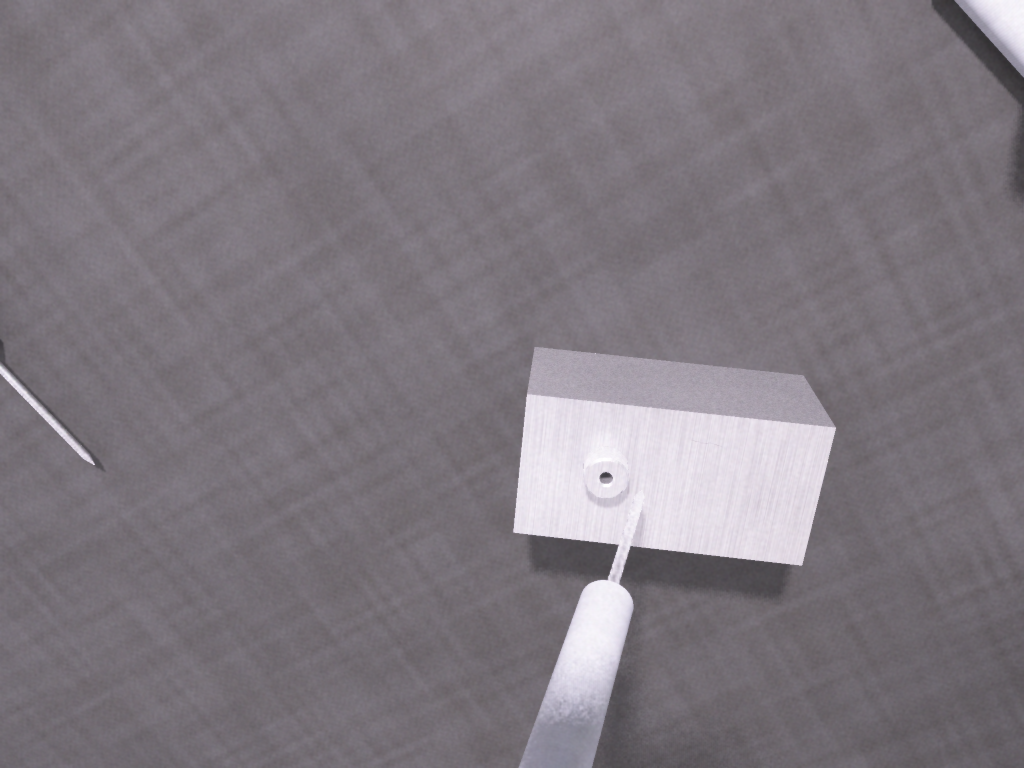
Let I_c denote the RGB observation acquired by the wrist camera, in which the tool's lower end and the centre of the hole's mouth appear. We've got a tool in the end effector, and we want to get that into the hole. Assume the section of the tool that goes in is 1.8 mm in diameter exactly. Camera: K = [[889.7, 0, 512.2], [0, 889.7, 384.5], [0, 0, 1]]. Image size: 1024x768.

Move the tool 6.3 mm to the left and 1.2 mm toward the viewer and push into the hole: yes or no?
No. Swing the tool's rear end 11° to the right, pivoting on its tip. Then make that move, and slide it straight in.

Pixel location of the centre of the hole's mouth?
[606, 479]

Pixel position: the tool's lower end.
[641, 490]

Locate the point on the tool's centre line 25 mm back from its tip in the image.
[618, 565]

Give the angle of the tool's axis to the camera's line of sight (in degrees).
29

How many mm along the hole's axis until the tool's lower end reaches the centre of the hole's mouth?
3.1 mm

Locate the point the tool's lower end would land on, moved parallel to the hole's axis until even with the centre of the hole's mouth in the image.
[640, 482]
